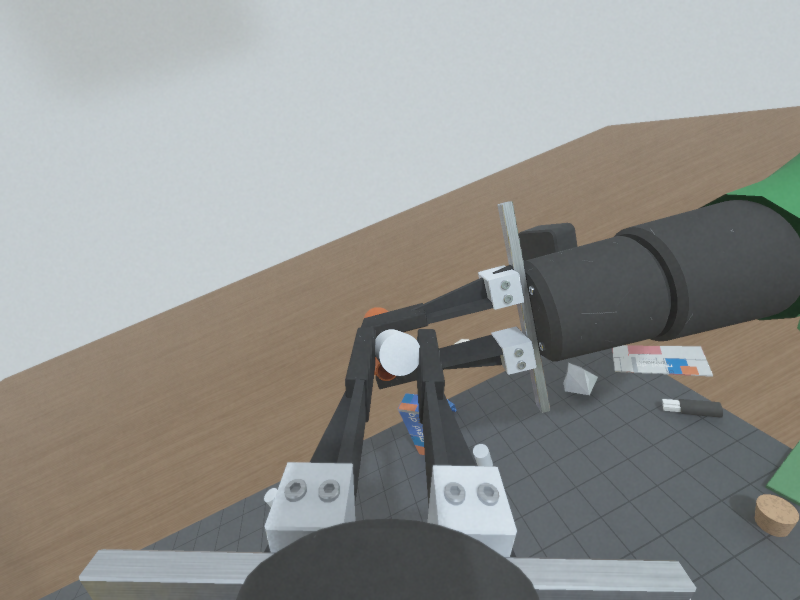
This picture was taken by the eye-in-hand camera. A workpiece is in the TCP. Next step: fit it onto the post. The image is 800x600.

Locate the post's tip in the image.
(387, 370)
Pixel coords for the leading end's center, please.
(391, 347)
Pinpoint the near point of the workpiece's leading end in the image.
(386, 330)
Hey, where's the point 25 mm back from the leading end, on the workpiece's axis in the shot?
(400, 353)
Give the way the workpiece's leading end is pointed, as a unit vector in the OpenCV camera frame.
[-0.18, 0.03, 0.98]
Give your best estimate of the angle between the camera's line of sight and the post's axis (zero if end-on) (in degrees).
25°
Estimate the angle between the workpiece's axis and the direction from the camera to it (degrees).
11°
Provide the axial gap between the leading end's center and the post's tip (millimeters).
4 mm
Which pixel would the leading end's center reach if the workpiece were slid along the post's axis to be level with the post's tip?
(390, 344)
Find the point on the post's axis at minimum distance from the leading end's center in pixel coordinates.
(387, 373)
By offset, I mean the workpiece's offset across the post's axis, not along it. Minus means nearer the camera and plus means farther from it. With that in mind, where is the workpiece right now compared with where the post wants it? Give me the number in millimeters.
-14 mm
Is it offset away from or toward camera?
Toward
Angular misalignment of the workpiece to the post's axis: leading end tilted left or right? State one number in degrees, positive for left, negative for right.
6
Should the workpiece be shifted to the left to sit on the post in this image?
Yes
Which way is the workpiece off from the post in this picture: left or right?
right
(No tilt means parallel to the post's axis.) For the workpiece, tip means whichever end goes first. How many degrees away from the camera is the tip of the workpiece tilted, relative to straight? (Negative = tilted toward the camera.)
13°
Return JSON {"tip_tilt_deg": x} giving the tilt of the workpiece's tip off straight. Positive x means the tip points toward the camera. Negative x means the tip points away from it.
{"tip_tilt_deg": -13}
